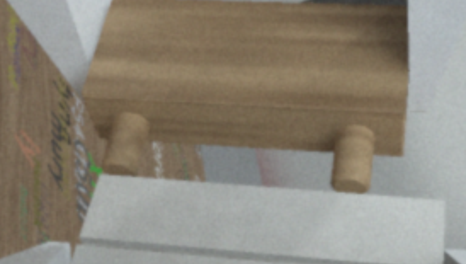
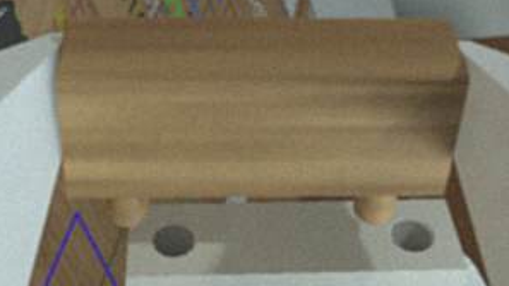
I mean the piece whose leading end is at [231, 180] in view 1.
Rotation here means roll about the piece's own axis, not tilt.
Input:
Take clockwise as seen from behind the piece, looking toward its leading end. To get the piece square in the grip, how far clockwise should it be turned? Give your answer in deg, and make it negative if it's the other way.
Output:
+3.1
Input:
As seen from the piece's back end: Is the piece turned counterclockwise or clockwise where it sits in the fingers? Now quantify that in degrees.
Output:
counterclockwise, 3.1 degrees
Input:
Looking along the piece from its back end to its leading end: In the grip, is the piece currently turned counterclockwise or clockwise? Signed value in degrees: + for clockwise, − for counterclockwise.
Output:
-3.1
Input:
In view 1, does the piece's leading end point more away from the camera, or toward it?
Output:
toward
